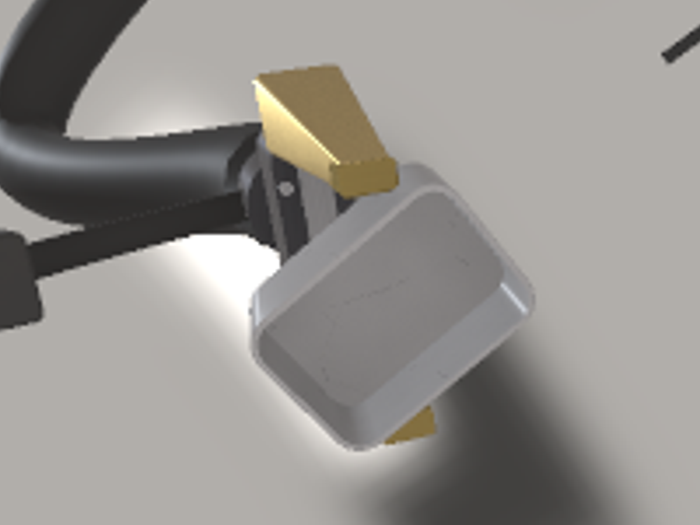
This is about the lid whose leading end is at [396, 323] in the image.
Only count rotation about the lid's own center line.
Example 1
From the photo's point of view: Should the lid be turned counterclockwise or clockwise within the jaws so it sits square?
clockwise
